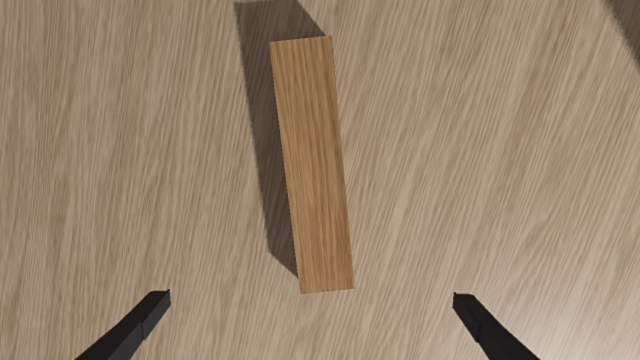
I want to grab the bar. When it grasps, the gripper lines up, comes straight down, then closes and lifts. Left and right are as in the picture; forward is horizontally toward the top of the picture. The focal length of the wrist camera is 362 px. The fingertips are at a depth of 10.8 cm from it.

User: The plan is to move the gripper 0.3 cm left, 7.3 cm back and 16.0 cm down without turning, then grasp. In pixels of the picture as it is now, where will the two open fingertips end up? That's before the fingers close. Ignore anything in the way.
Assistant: [255, 277] and [364, 278]

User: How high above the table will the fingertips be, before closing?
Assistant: 0.9 cm

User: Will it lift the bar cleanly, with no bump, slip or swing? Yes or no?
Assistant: Yes
